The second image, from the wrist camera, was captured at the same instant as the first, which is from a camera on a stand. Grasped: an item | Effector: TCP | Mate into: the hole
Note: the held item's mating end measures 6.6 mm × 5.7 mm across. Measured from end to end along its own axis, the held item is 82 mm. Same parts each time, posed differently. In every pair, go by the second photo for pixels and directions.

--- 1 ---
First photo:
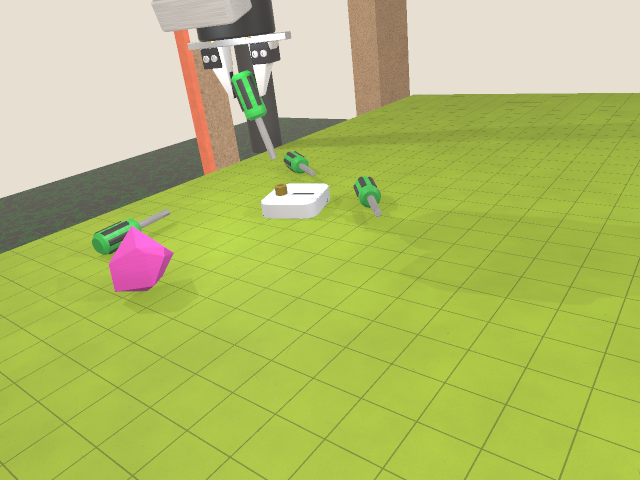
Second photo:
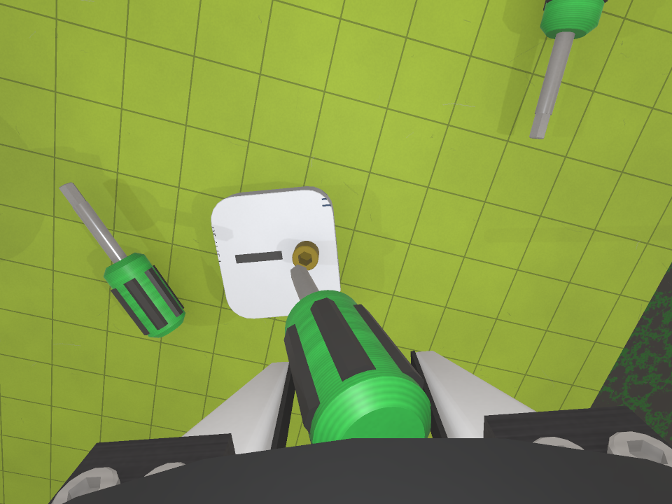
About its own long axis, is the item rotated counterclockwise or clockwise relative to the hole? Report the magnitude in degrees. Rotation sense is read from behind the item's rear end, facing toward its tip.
0°
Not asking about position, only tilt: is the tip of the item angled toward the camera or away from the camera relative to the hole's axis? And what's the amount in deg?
5° away
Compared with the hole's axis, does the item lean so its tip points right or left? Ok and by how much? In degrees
14° left
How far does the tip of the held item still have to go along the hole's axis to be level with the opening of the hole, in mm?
28.0 mm

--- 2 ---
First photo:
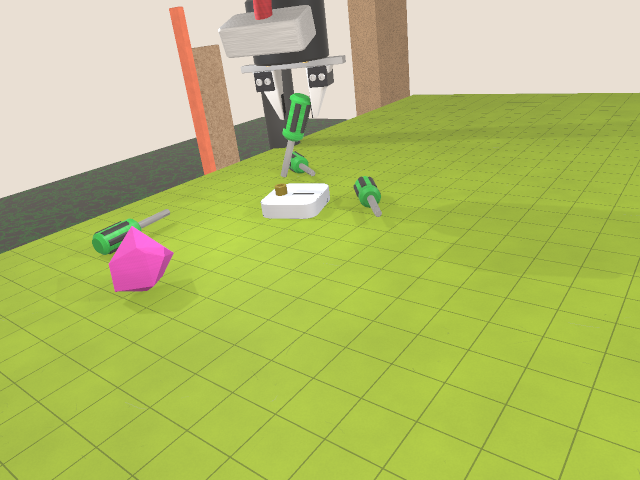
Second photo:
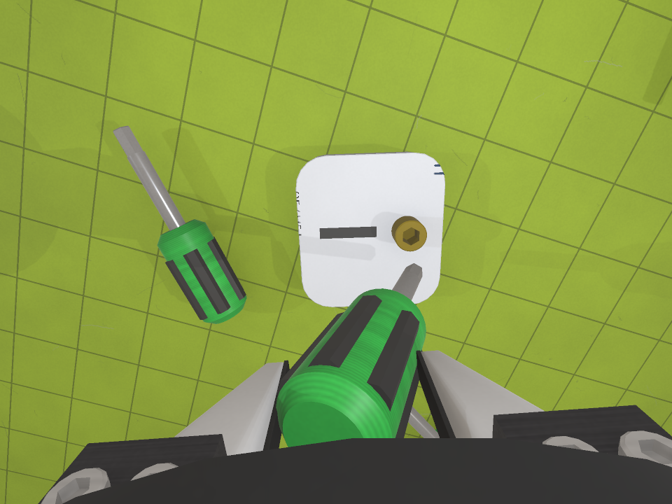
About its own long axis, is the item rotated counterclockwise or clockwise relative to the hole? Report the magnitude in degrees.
3° counterclockwise
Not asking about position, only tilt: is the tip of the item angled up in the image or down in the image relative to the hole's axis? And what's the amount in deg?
0°
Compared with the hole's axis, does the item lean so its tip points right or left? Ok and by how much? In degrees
22° right
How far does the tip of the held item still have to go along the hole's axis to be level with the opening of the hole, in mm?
5.6 mm
